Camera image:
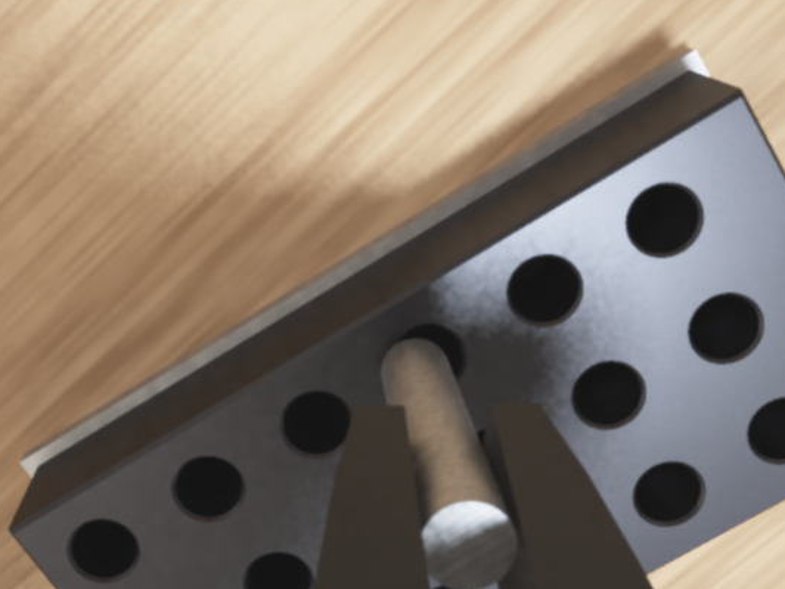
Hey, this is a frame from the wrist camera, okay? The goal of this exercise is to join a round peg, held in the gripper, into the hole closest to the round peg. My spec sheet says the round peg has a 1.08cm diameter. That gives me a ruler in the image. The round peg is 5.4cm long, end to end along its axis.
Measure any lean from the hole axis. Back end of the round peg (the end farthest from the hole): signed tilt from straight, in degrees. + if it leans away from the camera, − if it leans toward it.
-2°

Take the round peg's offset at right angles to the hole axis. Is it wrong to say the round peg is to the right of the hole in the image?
Yes
